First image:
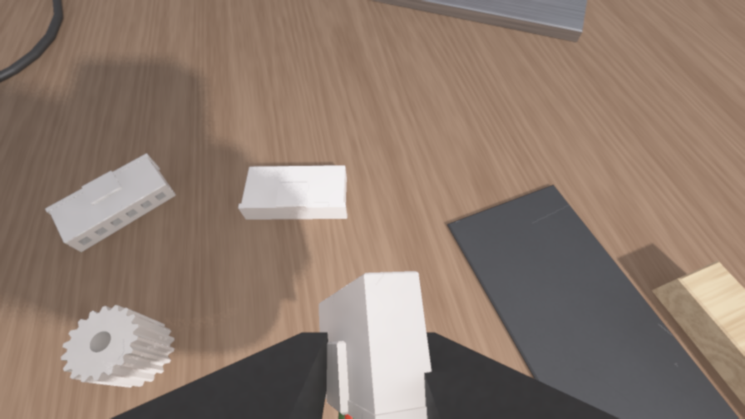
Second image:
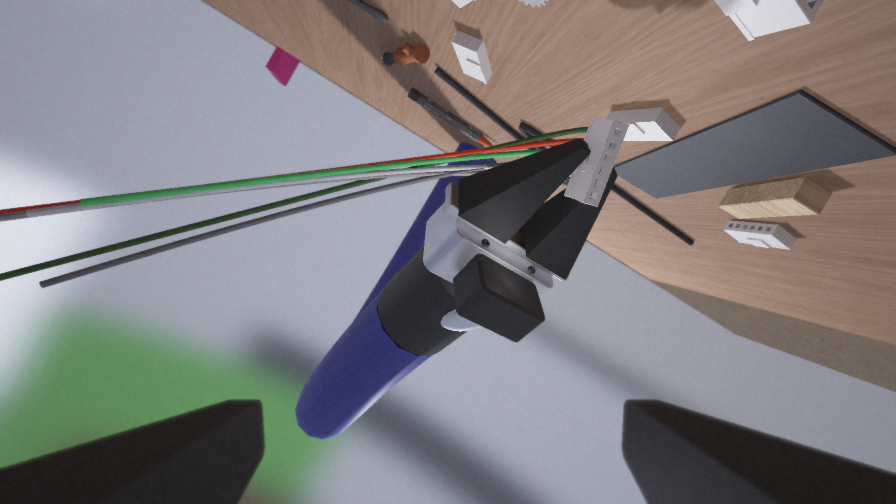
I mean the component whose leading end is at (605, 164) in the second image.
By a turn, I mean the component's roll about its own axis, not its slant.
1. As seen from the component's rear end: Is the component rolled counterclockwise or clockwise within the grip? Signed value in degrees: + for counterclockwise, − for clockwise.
-18

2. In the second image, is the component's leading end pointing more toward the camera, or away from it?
toward
